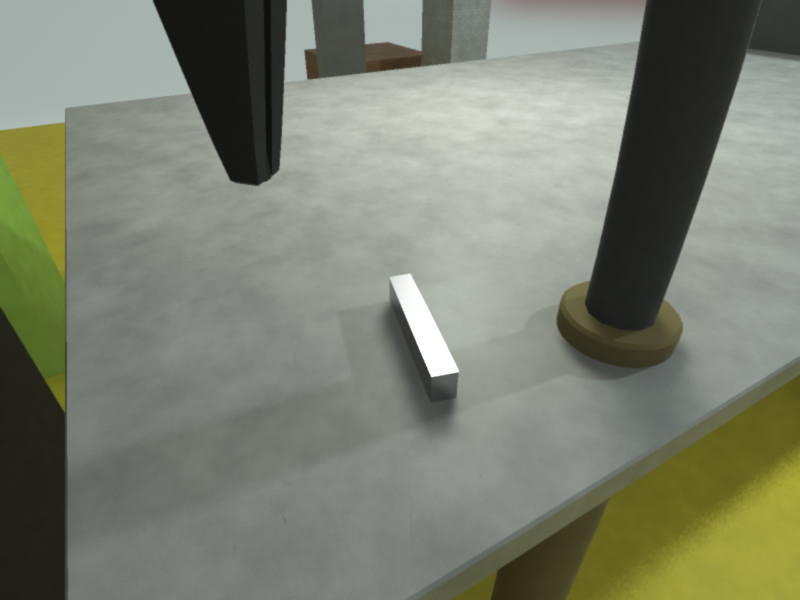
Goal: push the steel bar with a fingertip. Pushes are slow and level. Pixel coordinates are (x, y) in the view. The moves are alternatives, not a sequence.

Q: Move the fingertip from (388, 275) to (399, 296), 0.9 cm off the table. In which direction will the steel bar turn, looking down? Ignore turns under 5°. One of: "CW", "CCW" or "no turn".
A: no turn

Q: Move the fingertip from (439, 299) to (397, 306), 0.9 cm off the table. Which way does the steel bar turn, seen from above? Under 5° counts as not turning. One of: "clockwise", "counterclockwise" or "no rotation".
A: counterclockwise

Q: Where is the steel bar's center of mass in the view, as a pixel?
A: (419, 330)

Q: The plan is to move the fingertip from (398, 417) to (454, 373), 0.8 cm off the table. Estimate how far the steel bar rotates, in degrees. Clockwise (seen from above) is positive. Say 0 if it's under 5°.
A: -22

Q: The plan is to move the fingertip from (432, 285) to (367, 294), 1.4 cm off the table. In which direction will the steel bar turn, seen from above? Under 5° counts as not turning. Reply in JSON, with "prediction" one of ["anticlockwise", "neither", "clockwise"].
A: {"prediction": "anticlockwise"}

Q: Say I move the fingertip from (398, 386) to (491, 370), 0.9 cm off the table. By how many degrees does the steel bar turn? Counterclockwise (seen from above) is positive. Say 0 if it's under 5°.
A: 40
